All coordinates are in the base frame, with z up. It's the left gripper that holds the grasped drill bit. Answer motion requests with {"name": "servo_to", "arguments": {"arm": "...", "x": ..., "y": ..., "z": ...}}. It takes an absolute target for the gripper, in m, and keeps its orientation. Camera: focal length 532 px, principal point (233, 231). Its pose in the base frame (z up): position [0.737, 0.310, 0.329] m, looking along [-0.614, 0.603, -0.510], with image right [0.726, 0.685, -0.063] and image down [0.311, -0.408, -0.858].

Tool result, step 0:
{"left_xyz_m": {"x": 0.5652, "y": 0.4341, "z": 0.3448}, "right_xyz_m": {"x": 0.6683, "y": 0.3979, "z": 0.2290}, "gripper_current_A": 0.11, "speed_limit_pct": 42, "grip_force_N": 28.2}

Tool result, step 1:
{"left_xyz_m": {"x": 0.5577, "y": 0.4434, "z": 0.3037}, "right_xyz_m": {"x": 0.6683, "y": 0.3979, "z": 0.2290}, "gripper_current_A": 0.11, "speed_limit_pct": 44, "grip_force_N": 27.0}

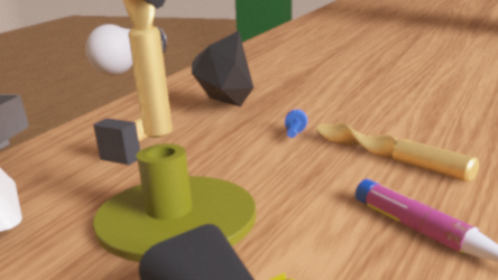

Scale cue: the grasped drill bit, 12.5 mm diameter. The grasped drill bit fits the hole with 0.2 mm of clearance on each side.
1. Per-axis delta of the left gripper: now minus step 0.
{"x": -0.0075, "y": 0.0093, "z": -0.0411}
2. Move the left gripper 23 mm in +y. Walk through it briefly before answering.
Now at {"x": 0.5577, "y": 0.4434, "z": 0.3037}
Move by {"x": 0.0000, "y": 0.0230, "z": 0.0000}
x: 0.5577 + 0.0000 = 0.5577
y: 0.4434 + 0.0230 = 0.4664
z: 0.3037 + 0.0000 = 0.3037
Final answer: {"name": "servo_to", "arguments": {"arm": "left", "x": 0.5577, "y": 0.4664, "z": 0.3037}}
